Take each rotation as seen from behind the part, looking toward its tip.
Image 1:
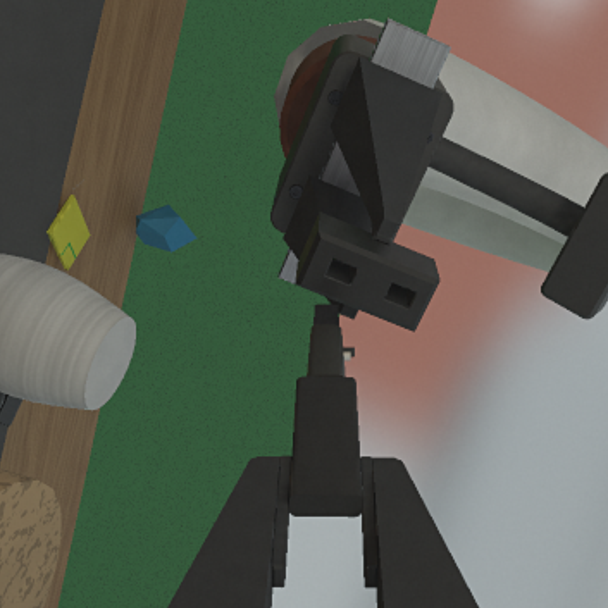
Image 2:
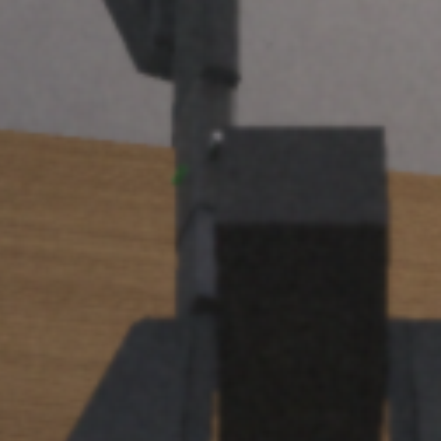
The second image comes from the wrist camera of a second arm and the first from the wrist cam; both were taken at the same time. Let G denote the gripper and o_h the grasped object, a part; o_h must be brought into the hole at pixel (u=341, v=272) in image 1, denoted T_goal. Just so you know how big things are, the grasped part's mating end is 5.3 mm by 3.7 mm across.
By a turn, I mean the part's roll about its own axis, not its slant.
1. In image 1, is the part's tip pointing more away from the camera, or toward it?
Away

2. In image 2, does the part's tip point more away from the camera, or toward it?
Toward
